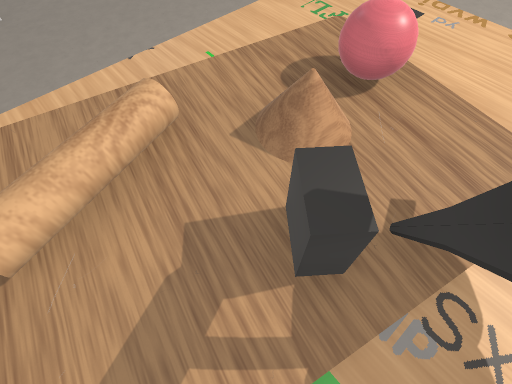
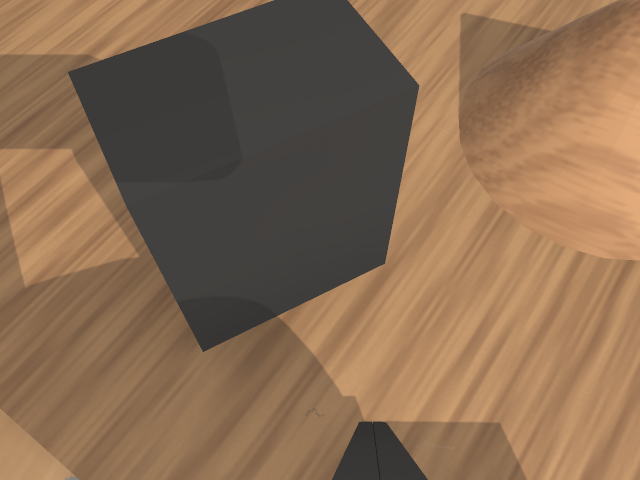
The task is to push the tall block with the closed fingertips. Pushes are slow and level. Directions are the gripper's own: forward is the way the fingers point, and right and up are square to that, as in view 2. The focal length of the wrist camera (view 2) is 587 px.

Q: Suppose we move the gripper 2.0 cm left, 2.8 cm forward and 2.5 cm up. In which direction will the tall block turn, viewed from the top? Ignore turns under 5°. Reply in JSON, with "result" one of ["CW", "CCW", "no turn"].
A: {"result": "no turn"}

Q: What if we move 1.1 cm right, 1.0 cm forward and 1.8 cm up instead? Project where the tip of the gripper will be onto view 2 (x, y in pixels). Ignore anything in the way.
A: [422, 331]
